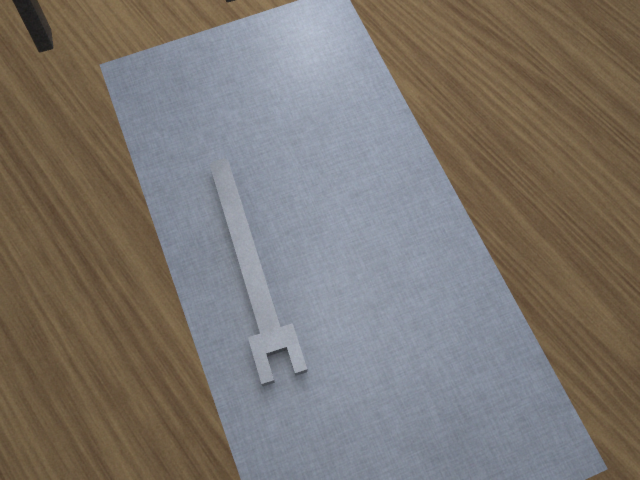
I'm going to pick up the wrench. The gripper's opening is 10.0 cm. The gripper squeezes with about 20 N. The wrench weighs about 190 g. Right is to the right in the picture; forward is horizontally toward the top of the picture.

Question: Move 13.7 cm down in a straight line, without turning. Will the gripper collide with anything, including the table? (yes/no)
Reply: no
